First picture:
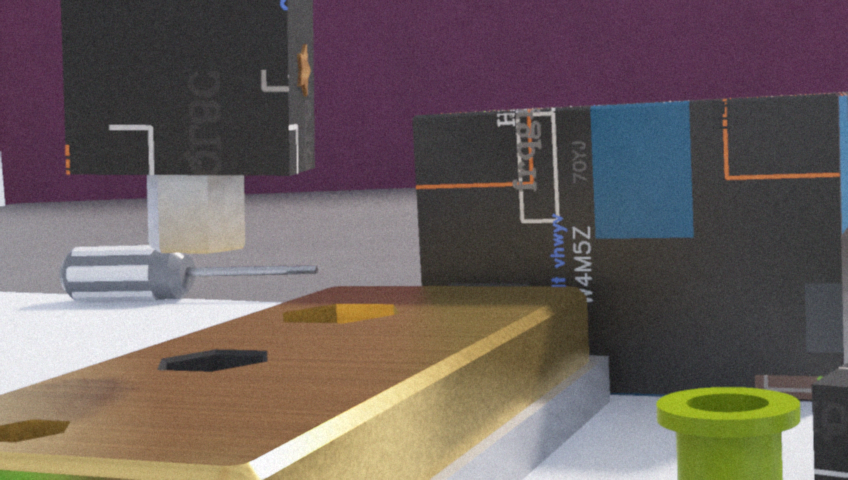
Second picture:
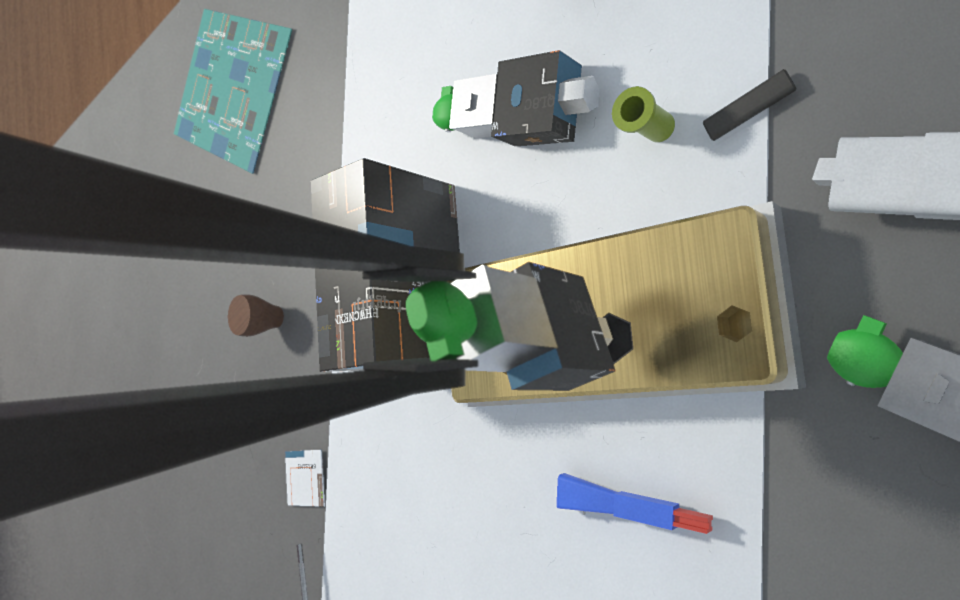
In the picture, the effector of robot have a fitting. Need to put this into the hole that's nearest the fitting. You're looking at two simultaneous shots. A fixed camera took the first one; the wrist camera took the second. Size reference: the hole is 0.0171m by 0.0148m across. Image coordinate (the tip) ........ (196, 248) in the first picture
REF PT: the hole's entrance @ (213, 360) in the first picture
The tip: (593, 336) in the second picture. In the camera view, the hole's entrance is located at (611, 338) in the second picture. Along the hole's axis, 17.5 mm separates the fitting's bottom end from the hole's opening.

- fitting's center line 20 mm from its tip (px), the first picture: (193, 113)
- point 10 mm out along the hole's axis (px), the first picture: (209, 294)
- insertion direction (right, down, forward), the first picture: [0.05, 0.99, 0.10]
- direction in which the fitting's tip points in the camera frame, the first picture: [0.00, 0.99, 0.11]
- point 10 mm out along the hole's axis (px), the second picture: (597, 337)
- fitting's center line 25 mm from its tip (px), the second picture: (553, 330)
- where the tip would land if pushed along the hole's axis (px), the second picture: (618, 336)
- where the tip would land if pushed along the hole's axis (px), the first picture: (205, 363)

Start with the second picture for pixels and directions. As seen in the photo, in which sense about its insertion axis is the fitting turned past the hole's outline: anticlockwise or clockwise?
anticlockwise

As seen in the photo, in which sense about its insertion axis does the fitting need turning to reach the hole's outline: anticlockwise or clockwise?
clockwise

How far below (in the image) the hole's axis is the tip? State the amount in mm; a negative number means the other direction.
-1

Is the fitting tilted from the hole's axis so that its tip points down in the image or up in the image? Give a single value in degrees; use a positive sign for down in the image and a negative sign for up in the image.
3

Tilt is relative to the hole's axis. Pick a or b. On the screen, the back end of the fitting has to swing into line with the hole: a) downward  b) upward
a

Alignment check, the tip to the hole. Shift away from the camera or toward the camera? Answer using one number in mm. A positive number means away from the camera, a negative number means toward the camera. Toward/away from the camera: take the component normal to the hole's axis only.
3

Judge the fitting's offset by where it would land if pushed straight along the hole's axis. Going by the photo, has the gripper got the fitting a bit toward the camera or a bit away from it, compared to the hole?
A bit toward the camera, 3 mm.

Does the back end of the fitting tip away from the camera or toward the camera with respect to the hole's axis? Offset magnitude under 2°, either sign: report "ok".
ok
